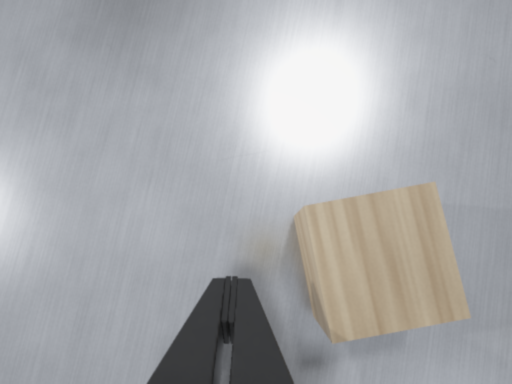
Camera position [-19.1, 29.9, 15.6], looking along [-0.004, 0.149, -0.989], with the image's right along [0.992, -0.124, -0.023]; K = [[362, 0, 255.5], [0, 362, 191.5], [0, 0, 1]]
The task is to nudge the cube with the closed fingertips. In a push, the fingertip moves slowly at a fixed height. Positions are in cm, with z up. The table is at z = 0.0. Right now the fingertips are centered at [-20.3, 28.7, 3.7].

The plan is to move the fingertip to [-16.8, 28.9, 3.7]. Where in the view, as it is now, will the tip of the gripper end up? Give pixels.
[340, 268]

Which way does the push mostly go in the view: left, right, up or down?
right

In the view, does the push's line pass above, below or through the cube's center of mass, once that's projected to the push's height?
Through it

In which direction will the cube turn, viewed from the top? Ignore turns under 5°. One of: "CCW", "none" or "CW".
none

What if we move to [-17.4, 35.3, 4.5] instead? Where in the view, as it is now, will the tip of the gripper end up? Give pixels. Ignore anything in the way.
[294, 71]

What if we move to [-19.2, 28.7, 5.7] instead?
[268, 290]
